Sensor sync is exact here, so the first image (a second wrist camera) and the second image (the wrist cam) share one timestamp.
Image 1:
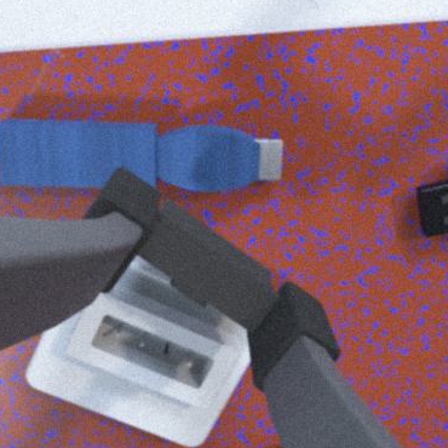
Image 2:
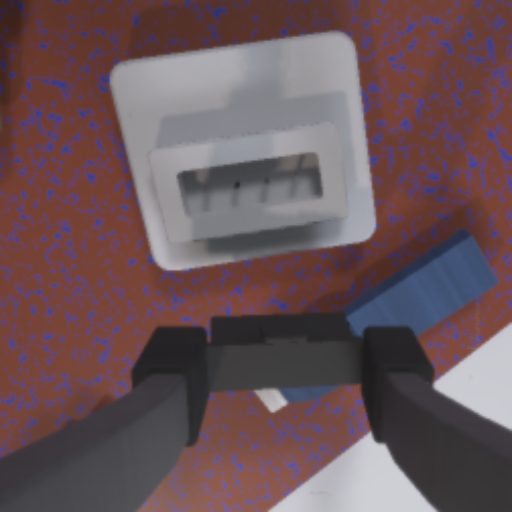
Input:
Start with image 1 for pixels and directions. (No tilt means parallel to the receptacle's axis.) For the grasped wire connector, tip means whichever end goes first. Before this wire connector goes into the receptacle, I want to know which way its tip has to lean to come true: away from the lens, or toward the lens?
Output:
Toward the lens
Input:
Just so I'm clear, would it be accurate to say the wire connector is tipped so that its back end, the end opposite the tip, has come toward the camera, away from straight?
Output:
Yes
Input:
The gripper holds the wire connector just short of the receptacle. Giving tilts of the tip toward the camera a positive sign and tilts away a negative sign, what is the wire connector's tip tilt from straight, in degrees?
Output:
-5°
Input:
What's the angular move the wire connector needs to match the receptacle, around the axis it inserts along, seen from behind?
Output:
9 degrees counterclockwise
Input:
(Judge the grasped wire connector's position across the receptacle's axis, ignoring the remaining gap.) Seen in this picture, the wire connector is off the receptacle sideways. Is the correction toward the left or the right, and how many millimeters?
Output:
Toward the left, 9.8 mm
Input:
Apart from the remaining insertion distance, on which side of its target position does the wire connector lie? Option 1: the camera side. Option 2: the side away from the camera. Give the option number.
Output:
1
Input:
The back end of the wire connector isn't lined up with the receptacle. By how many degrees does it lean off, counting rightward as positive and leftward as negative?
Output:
-3°
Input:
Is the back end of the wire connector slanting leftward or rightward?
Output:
It slants leftward.
